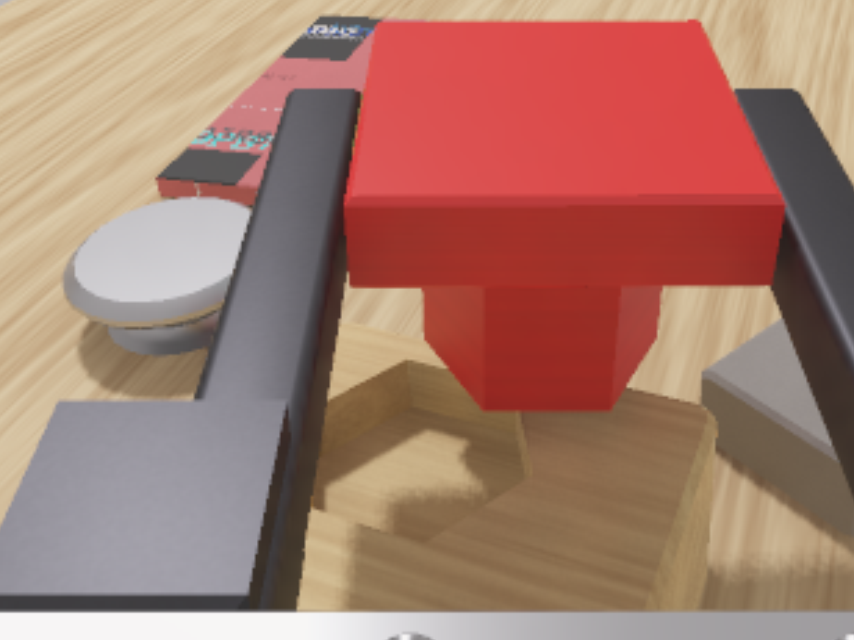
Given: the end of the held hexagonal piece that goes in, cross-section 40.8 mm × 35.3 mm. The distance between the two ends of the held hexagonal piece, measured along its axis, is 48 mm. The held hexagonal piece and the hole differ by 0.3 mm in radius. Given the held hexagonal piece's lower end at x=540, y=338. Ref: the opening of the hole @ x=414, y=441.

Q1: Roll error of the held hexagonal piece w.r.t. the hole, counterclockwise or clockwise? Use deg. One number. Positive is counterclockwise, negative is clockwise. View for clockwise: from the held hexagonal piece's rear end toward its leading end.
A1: 24
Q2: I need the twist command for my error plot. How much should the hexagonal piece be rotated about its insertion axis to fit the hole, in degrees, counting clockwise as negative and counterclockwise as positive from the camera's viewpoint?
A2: -24°
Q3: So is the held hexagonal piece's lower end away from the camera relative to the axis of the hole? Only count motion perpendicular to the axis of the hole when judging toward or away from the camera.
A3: Yes
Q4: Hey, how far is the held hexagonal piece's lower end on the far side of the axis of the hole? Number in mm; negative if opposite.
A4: 16.8
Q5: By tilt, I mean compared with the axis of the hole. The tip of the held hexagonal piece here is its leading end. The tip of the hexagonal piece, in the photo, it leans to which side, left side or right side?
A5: left
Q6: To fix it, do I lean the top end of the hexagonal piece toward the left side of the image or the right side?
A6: Left side
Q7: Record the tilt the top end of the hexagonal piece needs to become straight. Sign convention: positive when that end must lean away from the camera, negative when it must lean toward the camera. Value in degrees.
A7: 2°
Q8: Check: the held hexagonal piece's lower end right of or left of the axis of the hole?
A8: Right
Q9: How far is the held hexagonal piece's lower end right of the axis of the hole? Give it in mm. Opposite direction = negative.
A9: 22.6
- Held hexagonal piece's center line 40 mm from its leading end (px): x=548, y=141
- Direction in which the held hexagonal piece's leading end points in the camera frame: [0.01, 0.86, 0.51]
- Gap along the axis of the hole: 5.5 mm
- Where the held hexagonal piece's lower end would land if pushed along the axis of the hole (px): x=541, y=362
